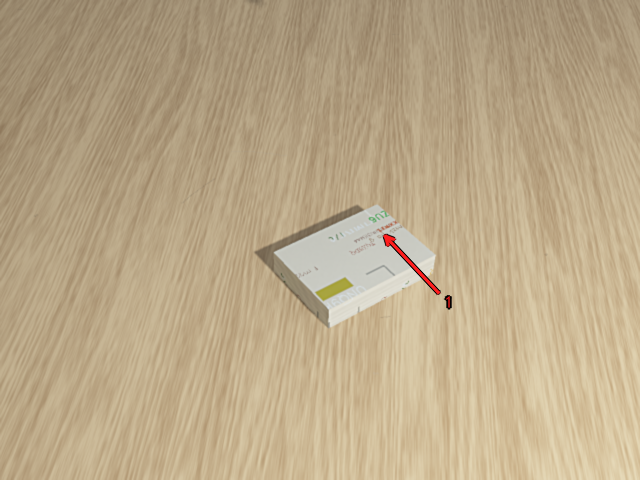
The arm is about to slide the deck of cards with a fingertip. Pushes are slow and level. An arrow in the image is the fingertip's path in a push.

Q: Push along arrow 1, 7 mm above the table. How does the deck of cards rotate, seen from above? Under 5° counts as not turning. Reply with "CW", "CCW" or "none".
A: CCW

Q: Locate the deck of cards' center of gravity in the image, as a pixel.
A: [354, 263]
